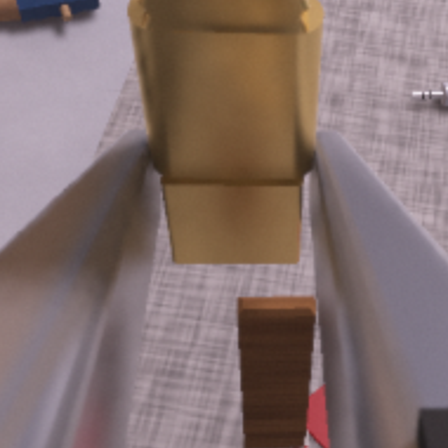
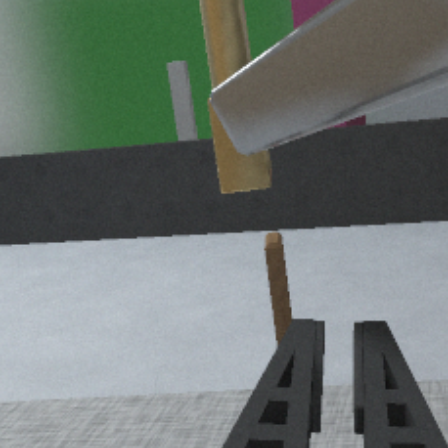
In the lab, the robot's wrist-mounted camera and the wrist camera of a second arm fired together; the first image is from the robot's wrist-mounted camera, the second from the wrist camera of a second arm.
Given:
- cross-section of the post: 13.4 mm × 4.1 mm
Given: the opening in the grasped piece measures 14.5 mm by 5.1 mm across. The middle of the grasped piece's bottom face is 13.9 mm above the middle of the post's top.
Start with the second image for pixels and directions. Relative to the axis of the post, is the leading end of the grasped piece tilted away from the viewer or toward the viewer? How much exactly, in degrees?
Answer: 0 degrees
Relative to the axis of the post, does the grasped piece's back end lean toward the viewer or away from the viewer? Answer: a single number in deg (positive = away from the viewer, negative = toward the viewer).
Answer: 0
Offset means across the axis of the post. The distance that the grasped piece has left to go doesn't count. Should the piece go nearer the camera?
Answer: No
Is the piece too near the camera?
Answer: Yes
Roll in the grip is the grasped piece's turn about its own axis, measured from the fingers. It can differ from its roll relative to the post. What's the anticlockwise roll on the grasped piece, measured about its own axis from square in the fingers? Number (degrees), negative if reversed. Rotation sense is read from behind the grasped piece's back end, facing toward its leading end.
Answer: -1
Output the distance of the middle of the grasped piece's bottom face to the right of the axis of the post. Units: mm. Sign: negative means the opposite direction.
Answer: -4.0
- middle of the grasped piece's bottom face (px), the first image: x=237, y=237
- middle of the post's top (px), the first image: x=276, y=303
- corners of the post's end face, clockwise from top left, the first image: x=243, y=298, x=309, y=297, x=310, y=308, x=242, y=309
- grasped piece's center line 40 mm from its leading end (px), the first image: x=228, y=46
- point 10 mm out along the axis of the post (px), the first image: x=277, y=270
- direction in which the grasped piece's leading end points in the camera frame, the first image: [-0.09, 0.60, 0.79]
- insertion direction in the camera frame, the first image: [-0.09, 0.60, 0.80]
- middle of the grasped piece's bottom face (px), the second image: x=248, y=184
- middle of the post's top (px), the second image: x=273, y=237
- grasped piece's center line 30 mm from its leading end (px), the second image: x=228, y=43
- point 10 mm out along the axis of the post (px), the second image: x=267, y=195
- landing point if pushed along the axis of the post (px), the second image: x=256, y=245
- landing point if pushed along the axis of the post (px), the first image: x=239, y=285
